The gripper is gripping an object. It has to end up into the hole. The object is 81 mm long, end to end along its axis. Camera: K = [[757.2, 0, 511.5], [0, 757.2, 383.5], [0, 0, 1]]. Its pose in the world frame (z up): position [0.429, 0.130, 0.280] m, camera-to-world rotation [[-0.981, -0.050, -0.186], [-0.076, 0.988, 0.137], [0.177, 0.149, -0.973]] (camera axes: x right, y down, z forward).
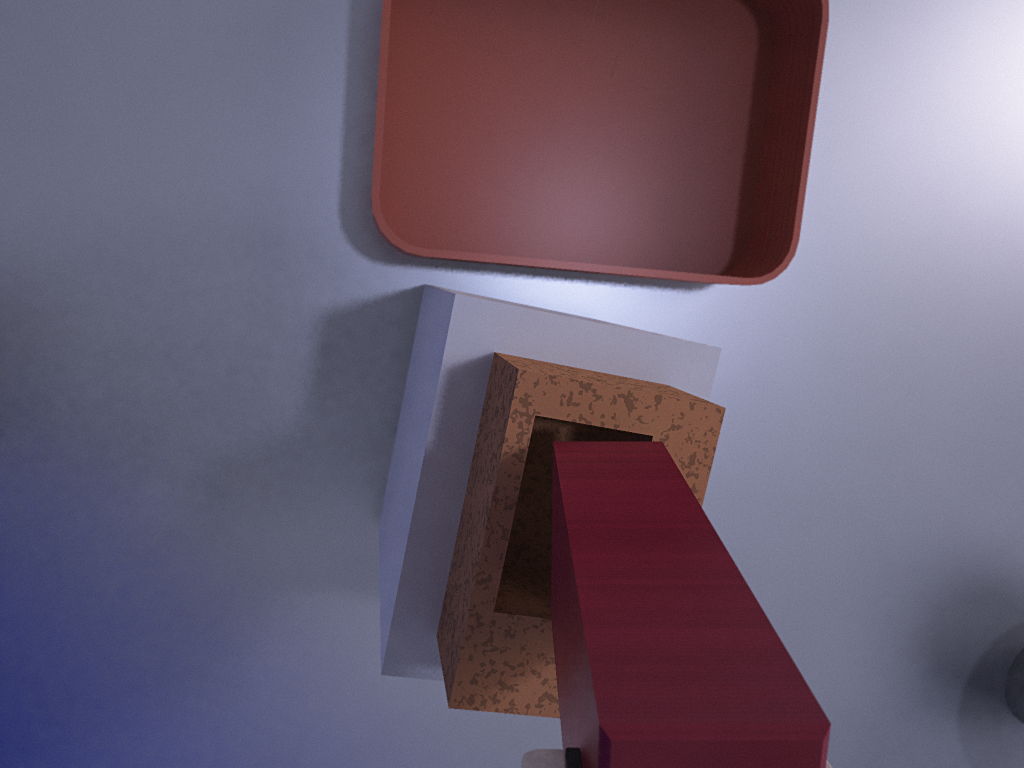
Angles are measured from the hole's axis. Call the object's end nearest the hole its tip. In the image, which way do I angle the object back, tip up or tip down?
Tip down
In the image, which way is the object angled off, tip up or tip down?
Tip up
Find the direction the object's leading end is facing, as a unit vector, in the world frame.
[-0.17, -0.11, -0.98]
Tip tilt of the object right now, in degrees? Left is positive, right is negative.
-10°
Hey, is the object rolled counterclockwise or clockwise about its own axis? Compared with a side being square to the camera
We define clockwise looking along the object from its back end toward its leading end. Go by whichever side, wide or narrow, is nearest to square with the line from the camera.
Clockwise
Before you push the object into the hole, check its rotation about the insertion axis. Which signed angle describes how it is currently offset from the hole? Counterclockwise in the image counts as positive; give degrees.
+12°
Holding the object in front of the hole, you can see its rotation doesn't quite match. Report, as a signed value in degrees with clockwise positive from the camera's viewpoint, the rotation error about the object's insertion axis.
-12 degrees
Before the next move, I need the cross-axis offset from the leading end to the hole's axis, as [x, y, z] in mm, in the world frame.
[5.3, 0.4, 0.0]
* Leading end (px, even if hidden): [604, 528]
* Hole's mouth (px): [573, 523]
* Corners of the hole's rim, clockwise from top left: [535, 415], [653, 435], [609, 626], [493, 612]
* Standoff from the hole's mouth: 3.5 mm
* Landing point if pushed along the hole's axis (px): [598, 522]
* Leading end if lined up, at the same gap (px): [578, 529]
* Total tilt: 12°
